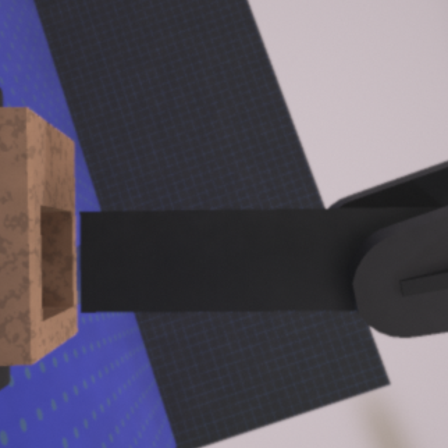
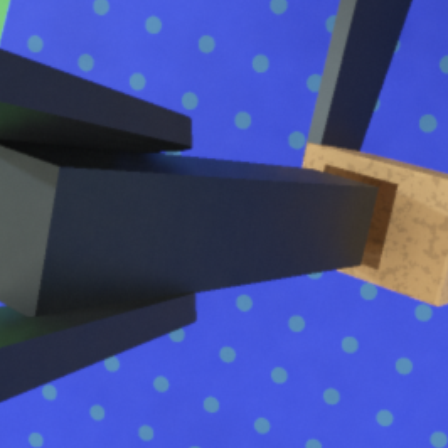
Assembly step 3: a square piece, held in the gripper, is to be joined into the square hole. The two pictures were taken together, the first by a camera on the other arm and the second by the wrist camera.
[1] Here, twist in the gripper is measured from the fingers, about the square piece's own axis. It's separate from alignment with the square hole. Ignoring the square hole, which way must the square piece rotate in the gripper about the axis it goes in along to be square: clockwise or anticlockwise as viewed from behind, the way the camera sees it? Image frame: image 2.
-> anticlockwise
